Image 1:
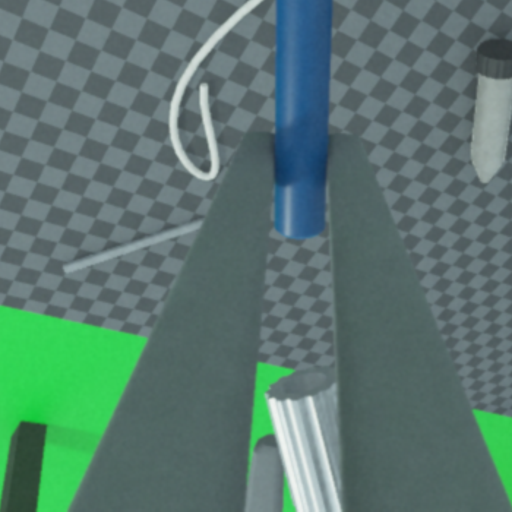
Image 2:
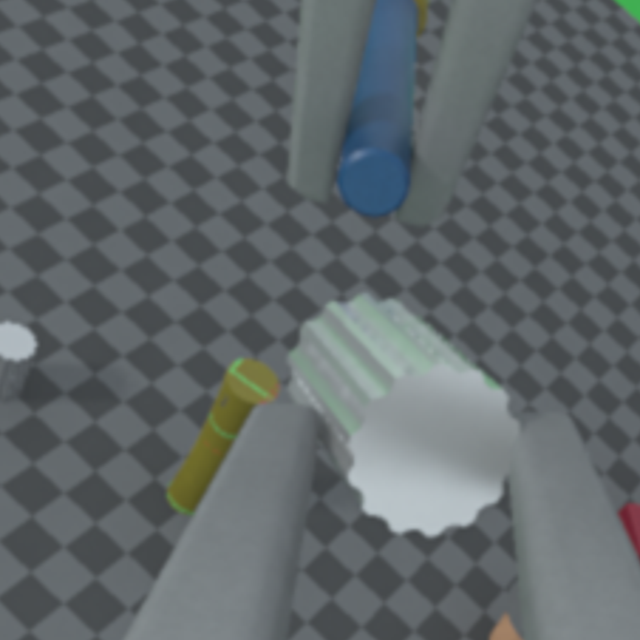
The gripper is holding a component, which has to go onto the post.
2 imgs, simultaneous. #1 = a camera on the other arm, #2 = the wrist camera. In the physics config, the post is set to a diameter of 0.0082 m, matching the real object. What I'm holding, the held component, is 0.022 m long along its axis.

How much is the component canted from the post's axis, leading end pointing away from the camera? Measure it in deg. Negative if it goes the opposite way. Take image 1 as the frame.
+16
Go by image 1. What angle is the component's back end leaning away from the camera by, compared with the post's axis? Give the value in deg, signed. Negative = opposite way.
-16
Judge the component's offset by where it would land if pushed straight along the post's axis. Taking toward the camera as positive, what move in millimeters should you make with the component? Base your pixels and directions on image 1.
4.7 mm
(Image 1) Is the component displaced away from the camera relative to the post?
Yes
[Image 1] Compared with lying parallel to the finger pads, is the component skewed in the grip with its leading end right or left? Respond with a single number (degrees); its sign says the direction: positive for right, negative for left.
-18
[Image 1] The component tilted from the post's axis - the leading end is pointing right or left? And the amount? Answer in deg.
Left, 15°
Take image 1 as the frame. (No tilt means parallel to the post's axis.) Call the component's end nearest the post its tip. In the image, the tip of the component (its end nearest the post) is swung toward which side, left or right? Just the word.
left
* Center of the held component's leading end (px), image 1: [303, 382]
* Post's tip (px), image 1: [299, 229]
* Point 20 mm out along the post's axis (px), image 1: [297, 337]
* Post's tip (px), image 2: [373, 185]
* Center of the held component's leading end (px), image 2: [361, 369]
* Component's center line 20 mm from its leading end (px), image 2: [429, 445]
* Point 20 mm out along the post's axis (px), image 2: [365, 262]
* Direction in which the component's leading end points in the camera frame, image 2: [-0.33, -0.38, 0.87]
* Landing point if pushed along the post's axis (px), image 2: [375, 225]
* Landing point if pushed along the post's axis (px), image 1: [307, 217]
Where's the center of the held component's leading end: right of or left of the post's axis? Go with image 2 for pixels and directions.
Right
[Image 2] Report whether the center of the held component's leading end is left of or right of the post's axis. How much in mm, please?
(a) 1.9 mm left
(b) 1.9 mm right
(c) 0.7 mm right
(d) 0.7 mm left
c
